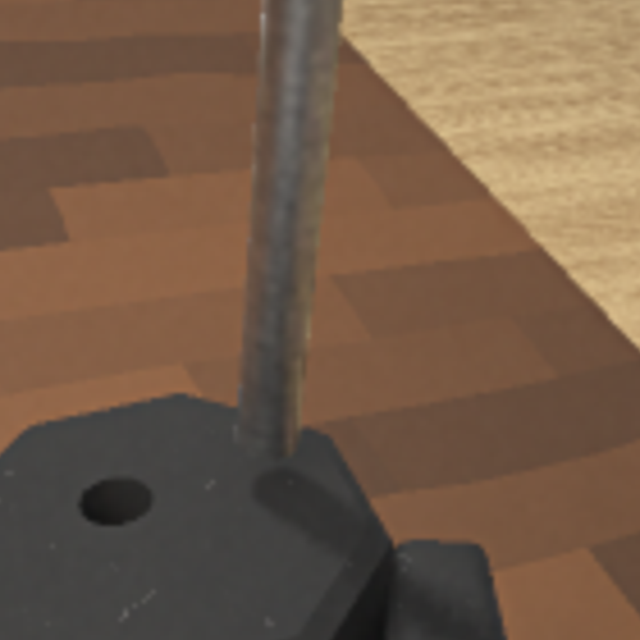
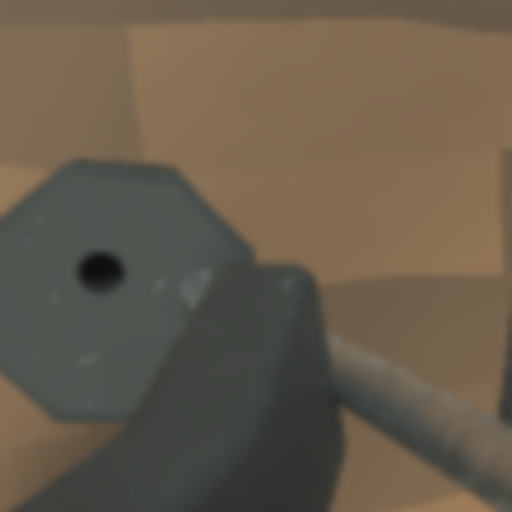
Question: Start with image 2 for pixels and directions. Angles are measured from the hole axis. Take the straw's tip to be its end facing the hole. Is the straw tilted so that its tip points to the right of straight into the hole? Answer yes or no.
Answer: no
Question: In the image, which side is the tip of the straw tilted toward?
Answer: Left
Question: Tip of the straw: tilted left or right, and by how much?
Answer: Left by 8°
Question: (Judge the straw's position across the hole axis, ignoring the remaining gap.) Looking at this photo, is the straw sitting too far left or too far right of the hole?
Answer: It's sitting too far right.
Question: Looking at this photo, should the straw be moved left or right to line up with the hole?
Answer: It should be moved left.
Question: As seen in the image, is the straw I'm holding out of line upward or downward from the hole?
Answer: downward
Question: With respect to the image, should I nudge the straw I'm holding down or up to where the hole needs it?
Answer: up
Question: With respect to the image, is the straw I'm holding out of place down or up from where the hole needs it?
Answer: down
